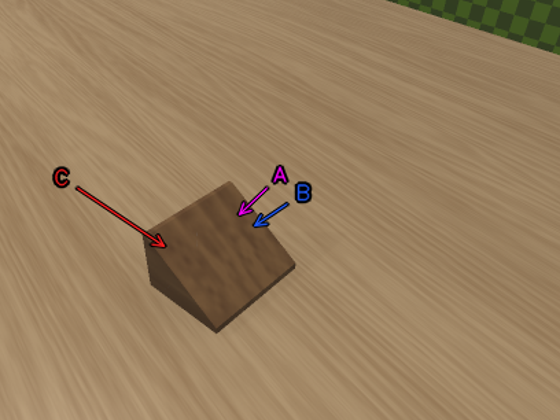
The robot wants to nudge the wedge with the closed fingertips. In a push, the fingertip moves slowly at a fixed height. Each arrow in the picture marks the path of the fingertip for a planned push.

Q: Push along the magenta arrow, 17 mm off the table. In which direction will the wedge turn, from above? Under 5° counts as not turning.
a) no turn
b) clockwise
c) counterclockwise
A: a
